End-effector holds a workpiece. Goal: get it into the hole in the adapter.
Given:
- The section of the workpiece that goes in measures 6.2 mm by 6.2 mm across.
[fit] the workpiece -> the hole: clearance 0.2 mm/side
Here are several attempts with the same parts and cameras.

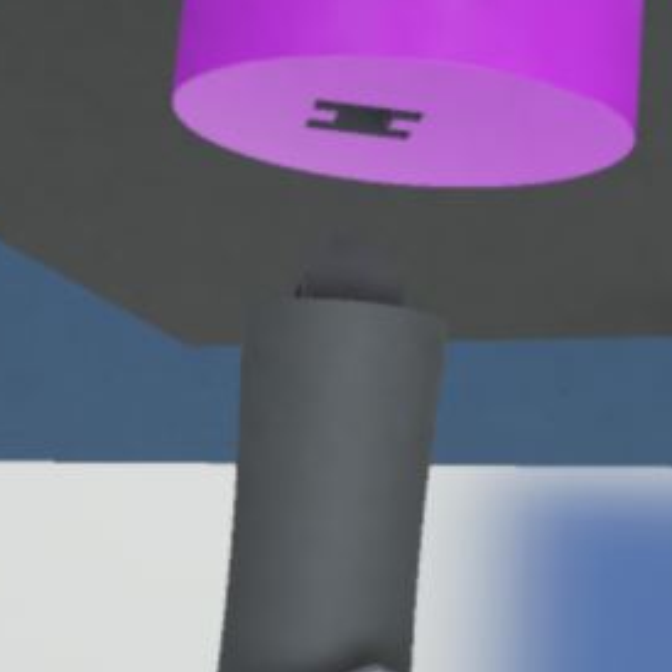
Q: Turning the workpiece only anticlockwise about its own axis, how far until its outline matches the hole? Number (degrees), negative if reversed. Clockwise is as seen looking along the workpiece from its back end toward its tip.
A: 0
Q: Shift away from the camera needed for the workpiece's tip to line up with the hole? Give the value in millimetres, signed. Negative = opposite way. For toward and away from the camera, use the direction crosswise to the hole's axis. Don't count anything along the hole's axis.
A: 0
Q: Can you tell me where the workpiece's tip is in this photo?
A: (352, 240)
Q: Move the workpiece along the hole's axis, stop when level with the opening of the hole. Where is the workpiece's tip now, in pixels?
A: (363, 120)
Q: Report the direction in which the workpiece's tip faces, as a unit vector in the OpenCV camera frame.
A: [0.08, -0.98, 0.17]

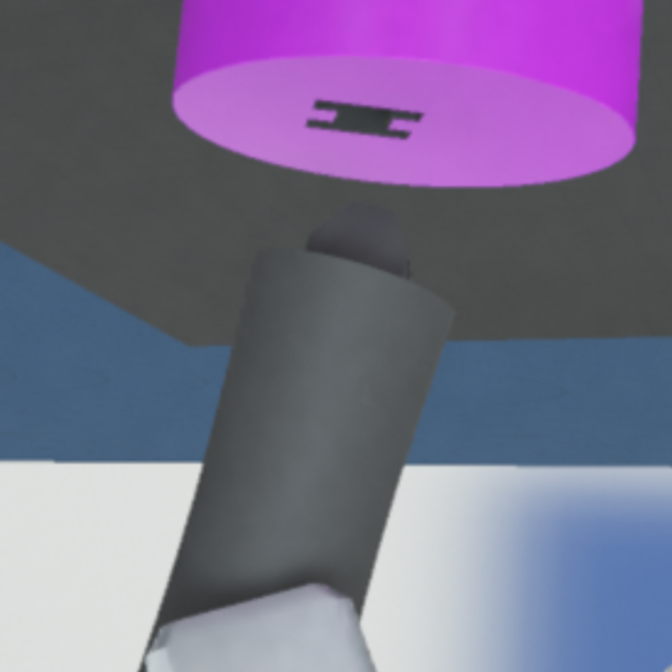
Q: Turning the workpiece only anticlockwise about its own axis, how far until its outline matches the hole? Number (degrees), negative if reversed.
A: -12
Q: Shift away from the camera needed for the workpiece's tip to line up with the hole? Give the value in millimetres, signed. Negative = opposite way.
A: 1
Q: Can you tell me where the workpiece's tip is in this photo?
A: (375, 211)
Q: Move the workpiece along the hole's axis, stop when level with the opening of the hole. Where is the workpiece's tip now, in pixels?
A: (383, 115)
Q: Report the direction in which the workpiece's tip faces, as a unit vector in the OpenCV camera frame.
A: [0.26, -0.95, 0.19]

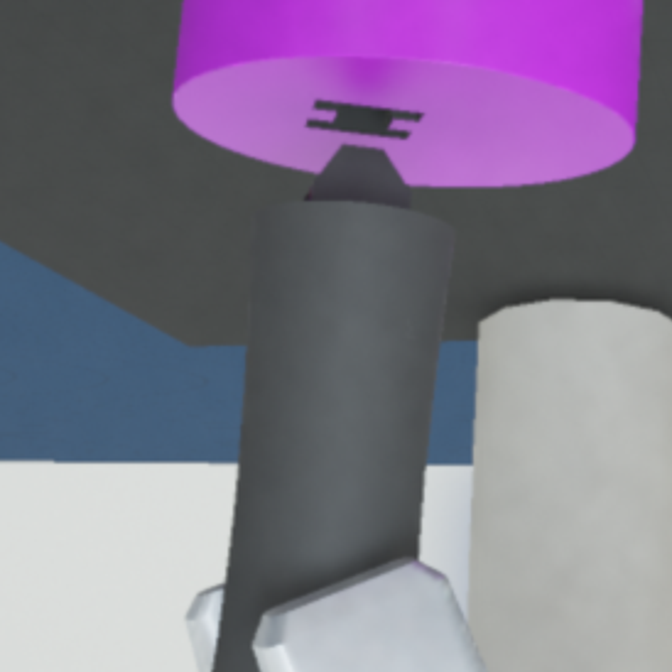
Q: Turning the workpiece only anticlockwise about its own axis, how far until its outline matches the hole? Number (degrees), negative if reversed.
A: 0
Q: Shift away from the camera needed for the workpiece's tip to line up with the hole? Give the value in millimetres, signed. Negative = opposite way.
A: 0
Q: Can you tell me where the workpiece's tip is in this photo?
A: (360, 150)
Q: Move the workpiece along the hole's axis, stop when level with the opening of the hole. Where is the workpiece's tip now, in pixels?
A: (362, 120)
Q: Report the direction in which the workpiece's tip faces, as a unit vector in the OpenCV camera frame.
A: [0.08, -0.98, 0.16]

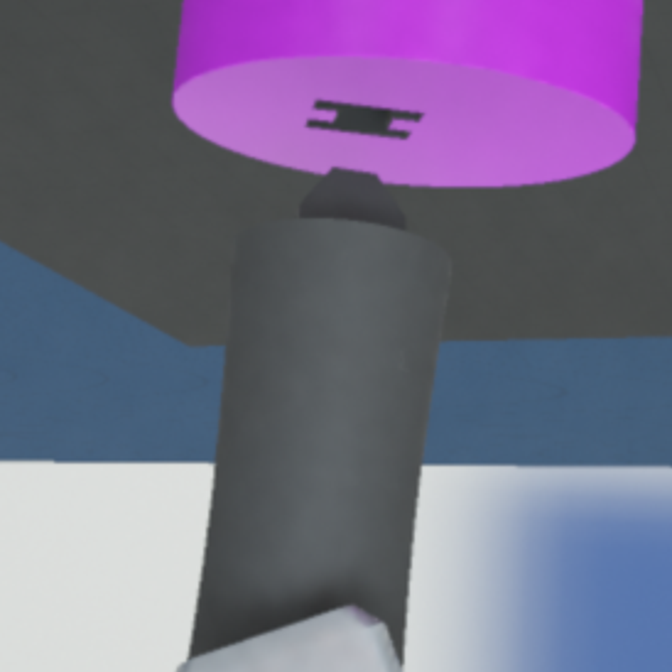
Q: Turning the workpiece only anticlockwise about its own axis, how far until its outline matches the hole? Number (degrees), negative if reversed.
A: 1
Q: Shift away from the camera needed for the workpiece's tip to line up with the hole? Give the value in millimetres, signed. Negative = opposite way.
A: 6
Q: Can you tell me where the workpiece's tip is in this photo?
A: (351, 176)
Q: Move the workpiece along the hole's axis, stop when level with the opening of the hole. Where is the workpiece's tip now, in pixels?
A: (358, 93)
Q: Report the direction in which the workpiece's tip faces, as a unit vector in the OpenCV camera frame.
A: [0.10, -0.96, 0.25]

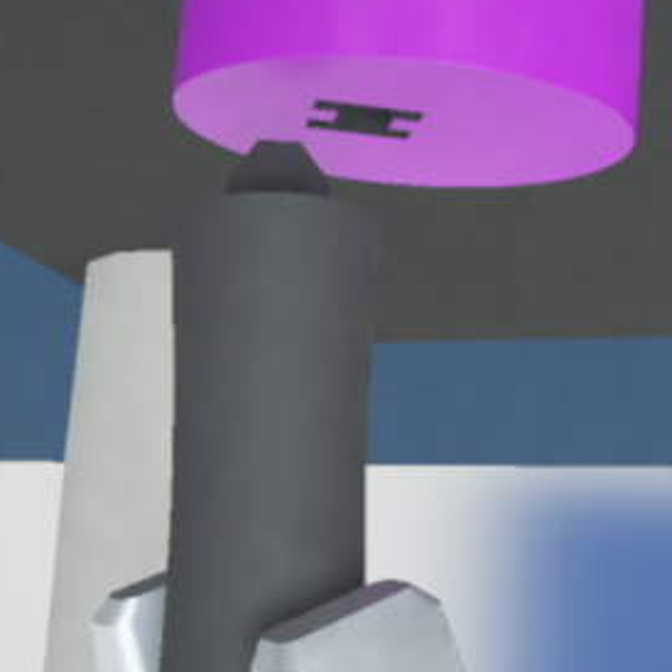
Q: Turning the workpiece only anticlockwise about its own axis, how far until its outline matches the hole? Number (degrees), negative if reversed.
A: -2
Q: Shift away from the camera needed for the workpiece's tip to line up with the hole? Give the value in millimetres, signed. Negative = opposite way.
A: 2
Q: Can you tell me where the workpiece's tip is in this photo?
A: (277, 146)
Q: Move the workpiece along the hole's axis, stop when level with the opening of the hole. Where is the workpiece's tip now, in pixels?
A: (282, 103)
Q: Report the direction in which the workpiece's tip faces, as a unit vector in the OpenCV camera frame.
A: [0.01, -0.98, 0.20]

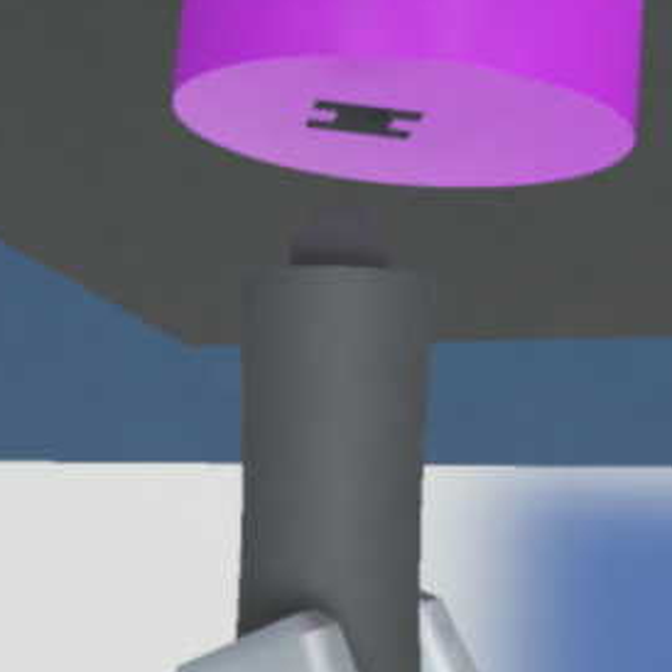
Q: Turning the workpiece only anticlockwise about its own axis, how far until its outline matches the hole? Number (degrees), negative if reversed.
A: -6
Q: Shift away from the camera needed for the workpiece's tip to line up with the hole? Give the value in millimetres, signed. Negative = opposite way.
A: -3
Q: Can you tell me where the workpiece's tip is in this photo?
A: (340, 205)
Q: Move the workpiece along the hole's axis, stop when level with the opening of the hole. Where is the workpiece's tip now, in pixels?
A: (347, 131)
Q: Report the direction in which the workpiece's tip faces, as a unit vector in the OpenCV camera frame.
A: [0.02, -0.99, 0.11]

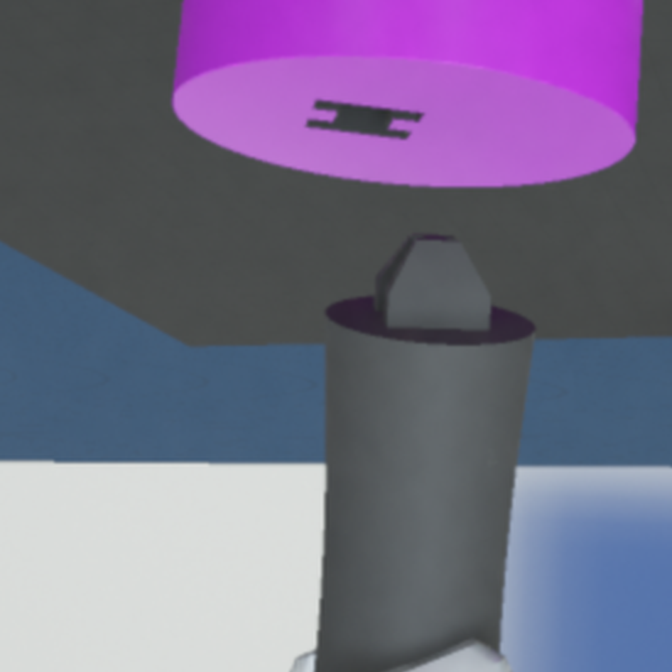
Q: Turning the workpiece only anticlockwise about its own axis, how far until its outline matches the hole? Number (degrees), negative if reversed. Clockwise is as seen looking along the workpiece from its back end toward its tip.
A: 0
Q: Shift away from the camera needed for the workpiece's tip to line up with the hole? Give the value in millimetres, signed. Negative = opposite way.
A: 4
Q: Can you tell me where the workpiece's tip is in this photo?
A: (435, 237)
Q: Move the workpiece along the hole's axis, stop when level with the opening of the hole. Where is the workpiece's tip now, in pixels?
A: (445, 111)
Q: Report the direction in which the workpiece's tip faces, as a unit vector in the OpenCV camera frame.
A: [0.06, -0.98, -0.17]

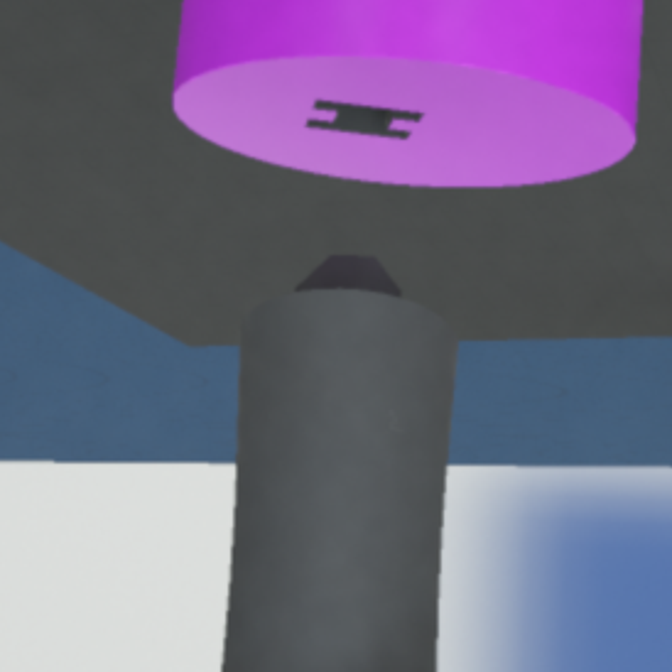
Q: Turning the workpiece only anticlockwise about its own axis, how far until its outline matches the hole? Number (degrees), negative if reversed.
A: -12
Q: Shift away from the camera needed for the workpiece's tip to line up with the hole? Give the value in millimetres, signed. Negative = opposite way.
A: 4
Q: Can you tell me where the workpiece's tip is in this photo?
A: (353, 264)
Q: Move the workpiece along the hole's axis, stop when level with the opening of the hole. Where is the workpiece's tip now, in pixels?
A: (368, 103)
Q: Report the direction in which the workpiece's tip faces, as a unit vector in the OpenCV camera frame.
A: [0.04, -0.91, 0.41]
